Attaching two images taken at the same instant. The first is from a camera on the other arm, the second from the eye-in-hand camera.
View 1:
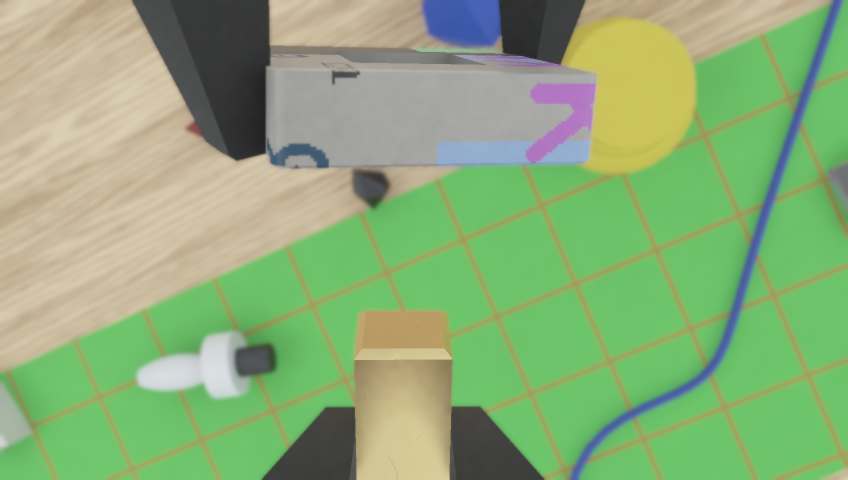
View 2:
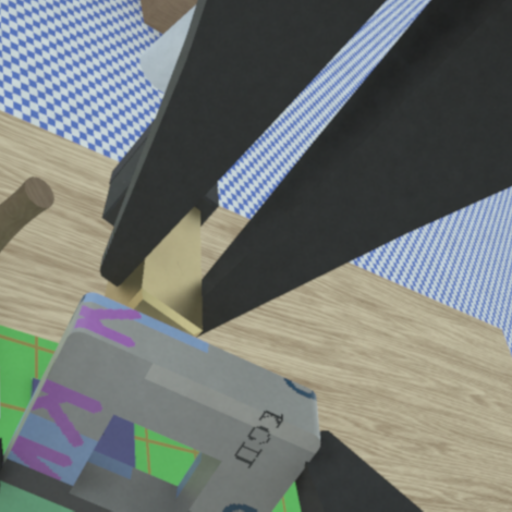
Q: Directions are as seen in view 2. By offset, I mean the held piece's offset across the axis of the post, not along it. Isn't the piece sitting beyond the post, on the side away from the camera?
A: No
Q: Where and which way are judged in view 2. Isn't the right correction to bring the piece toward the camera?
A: No
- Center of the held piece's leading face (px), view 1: (403, 136)
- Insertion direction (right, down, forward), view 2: [0.03, -0.43, 0.90]
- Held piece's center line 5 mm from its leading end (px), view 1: (404, 93)
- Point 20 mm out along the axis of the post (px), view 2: (141, 412)
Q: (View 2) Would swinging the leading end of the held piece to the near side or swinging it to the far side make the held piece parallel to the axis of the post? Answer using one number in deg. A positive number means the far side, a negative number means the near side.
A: 2.9
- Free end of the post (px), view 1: (403, 328)
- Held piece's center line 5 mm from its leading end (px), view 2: (147, 455)
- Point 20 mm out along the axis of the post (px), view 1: (403, 184)
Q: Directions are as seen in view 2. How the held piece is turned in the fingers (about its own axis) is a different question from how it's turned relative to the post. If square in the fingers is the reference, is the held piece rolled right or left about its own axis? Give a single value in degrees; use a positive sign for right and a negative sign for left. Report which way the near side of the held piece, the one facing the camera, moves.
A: 25.2
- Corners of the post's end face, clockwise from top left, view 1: (365, 310), (441, 310), (444, 348), (362, 348)
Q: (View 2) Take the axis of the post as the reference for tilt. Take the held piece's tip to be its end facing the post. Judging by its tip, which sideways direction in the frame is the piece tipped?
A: Right
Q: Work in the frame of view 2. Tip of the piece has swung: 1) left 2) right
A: 2
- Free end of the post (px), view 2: (148, 338)
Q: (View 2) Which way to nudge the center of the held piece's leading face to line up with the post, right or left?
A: Left
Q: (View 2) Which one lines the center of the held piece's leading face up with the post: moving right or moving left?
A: Left
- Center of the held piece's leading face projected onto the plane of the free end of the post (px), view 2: (159, 327)
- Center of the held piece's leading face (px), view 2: (152, 430)
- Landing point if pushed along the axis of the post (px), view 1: (402, 338)
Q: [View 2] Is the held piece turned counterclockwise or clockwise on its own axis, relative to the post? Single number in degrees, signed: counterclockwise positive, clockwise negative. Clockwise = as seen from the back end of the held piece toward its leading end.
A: 12.9
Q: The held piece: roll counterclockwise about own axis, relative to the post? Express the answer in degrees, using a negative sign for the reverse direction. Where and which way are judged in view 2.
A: 12.9
